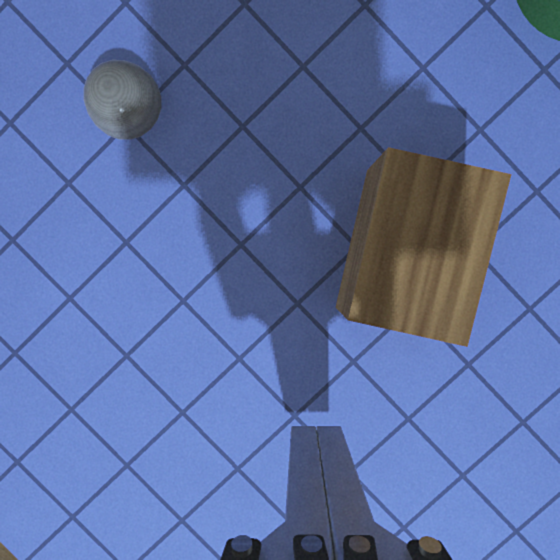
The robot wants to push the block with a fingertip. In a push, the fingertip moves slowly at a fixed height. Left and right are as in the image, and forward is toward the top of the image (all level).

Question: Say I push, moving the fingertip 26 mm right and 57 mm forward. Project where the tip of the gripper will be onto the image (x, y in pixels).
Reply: (391, 300)

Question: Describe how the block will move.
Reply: It slides along with almost no turn.

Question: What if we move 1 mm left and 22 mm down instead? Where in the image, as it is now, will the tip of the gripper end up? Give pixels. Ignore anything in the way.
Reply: (309, 428)

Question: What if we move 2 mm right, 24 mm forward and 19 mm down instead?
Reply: (318, 374)
